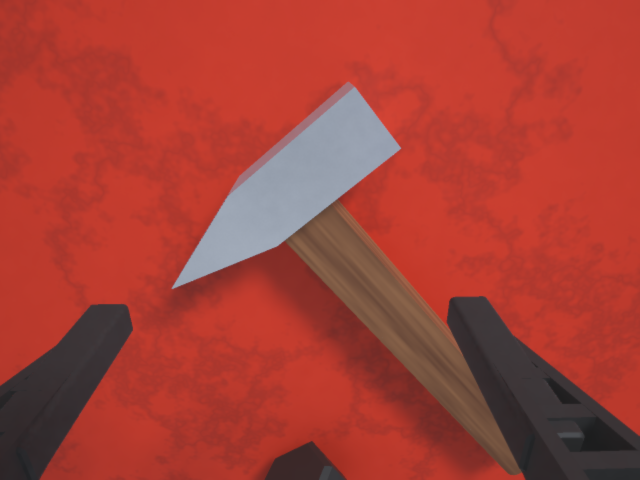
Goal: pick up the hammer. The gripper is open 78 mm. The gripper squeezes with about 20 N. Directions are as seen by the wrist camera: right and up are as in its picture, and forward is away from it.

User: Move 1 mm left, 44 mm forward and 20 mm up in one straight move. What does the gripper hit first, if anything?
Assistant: Nothing

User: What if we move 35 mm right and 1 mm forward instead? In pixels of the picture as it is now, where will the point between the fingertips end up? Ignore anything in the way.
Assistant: [432, 313]

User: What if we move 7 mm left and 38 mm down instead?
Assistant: [263, 466]

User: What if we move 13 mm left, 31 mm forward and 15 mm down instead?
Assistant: [255, 343]

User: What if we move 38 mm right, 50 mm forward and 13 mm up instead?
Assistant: [403, 254]

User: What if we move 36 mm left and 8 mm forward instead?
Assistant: [159, 308]

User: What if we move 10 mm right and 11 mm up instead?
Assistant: [330, 268]

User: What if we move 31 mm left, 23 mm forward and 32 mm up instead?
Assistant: [192, 192]

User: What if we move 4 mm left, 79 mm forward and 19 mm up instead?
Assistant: [294, 237]
